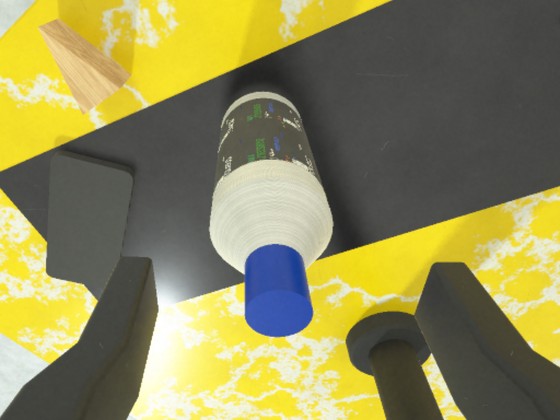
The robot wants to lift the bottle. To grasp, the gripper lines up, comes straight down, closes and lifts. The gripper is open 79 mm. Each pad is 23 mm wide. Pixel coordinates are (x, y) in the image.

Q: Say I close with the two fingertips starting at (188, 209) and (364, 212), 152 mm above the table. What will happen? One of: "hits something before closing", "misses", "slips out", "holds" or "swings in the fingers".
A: slips out
